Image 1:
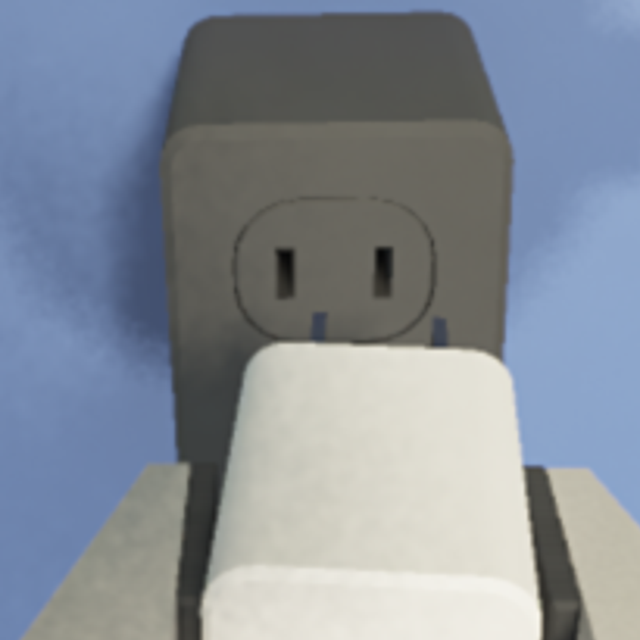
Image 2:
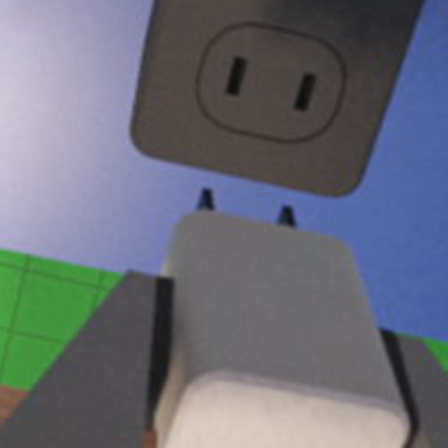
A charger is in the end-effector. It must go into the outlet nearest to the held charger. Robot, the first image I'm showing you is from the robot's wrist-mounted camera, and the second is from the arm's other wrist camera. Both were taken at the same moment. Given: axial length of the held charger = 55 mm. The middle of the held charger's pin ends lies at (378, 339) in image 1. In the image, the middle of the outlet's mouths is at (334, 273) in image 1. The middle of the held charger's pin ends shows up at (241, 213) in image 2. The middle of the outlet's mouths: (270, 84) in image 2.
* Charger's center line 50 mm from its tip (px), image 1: (368, 637)
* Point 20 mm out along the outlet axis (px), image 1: (338, 347)
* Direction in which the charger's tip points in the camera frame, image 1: [0.07, -0.45, 0.89]
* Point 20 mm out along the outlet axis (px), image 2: (276, 129)
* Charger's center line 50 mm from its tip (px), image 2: (279, 428)
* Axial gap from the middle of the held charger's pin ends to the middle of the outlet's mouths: 35 mm
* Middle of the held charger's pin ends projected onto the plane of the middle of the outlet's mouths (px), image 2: (237, 123)
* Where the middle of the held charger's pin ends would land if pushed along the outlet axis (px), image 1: (364, 210)

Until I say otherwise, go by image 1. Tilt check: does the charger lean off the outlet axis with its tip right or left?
Right

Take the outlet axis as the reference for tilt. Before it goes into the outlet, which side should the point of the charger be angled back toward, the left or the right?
It should be angled back toward the left.

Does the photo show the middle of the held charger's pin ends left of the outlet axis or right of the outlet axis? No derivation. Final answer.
Right

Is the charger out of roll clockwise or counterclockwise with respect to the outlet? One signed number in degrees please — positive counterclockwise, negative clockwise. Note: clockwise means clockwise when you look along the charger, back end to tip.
-2

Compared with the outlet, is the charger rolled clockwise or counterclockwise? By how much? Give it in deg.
Clockwise, 2°

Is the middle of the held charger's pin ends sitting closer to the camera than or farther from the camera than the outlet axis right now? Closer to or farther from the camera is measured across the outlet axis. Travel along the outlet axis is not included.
Closer

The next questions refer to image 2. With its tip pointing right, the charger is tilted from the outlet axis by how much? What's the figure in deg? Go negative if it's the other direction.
-4

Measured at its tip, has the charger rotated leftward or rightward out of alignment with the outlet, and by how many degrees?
Leftward, 4°
